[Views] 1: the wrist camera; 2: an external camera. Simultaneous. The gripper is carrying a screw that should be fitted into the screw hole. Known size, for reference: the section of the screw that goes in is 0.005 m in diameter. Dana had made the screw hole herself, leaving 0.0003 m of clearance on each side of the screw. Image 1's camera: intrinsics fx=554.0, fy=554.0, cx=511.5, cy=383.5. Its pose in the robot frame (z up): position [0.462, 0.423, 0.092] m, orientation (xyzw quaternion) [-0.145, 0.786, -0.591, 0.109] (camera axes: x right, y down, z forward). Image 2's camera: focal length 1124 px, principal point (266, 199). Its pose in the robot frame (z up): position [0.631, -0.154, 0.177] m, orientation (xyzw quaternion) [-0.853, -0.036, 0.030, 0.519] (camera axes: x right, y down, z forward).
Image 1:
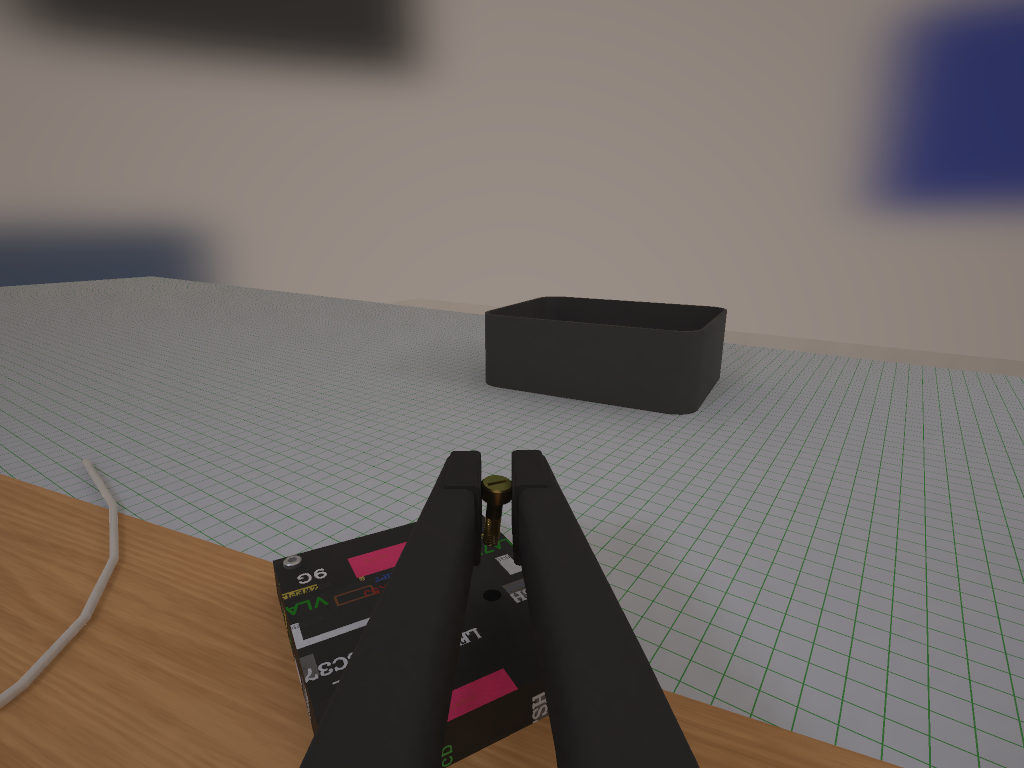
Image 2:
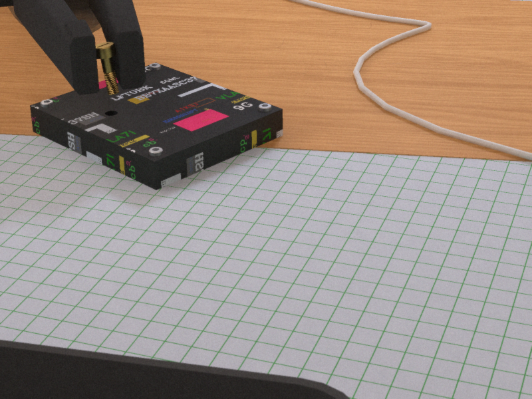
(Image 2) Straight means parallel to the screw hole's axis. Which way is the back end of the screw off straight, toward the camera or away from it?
Away from the camera, by 5°.

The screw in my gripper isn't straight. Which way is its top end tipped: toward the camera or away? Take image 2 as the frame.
Away from the camera.

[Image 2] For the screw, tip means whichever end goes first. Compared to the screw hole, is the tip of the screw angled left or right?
Right.

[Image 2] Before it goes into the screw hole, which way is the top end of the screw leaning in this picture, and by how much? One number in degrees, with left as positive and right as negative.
7°

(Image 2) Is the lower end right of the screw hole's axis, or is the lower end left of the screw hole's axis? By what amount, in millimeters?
Right, 2 mm

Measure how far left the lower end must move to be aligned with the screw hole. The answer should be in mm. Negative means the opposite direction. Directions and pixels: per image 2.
+2

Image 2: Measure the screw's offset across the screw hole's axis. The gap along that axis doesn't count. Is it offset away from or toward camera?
Toward
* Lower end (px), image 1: (490, 541)
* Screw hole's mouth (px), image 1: (492, 595)
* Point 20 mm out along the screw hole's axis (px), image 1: (491, 536)
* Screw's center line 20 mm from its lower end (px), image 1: (497, 486)
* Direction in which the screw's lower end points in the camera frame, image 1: [-0.11, 0.92, 0.37]
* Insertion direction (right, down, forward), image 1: [0.00, 0.96, 0.28]
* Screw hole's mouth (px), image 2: (111, 113)
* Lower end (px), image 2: (113, 93)
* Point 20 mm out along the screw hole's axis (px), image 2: (107, 70)
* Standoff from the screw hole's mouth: 13 mm
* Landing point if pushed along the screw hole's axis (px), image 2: (115, 120)
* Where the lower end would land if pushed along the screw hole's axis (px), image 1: (490, 577)

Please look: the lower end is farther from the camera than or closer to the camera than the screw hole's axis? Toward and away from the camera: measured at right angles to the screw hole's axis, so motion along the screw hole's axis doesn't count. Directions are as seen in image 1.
Farther
